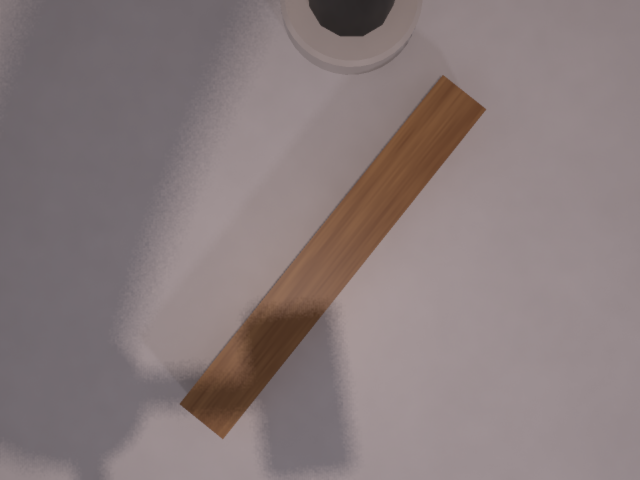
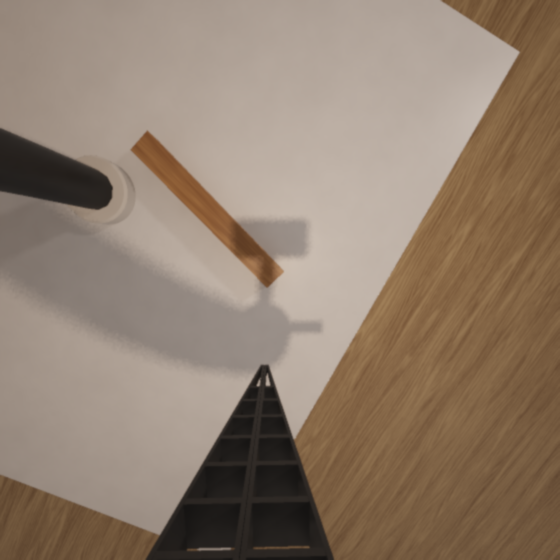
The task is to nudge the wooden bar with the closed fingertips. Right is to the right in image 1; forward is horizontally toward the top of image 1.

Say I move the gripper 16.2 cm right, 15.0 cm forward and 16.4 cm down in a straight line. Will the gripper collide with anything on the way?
Yes.
